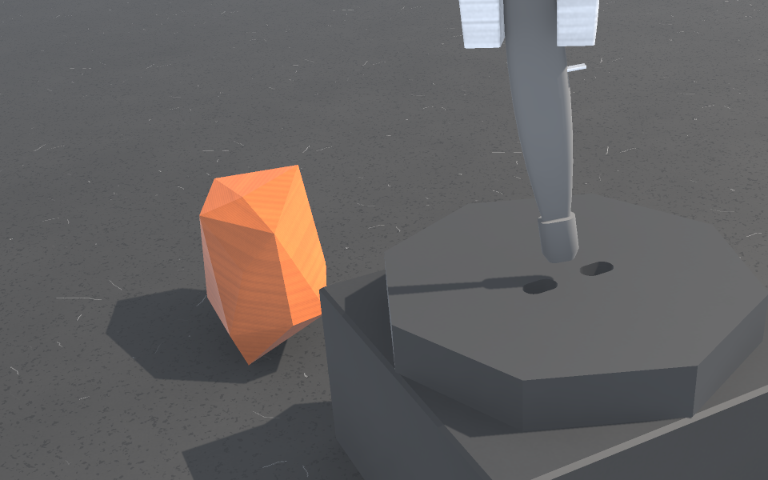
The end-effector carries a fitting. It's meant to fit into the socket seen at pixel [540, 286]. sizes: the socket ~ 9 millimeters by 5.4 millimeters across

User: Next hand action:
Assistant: Tilt the fitting's top 7° right, pivoting on its lower end. Roll it 25° counterclockwise, as seen from its top. Move the fitting 5 mm left and 4 mm closer to the camera. Then push it straight in.
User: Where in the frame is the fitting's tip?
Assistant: x=561, y=258
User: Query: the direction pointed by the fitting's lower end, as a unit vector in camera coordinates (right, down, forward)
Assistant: [0.19, 0.88, 0.43]
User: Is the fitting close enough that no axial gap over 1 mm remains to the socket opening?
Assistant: No
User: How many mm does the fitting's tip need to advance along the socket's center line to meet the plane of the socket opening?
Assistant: 6 mm
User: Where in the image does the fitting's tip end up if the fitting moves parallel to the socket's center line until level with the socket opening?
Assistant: x=560, y=278
